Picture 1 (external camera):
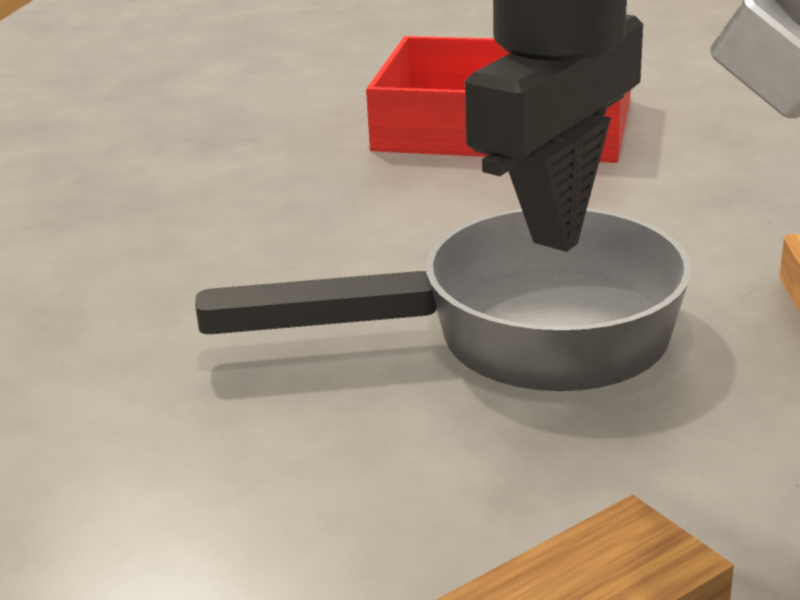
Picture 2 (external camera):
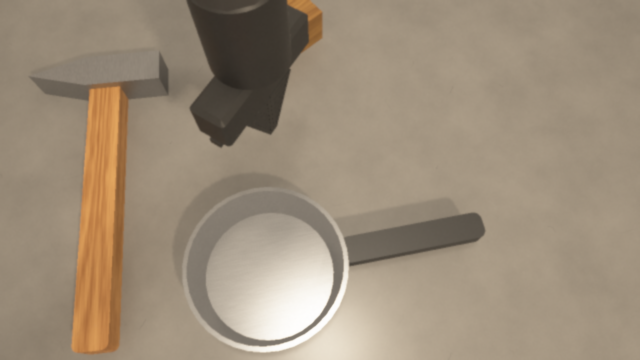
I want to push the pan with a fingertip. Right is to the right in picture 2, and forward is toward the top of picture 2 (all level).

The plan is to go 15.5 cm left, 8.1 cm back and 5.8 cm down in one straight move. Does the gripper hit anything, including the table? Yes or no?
No
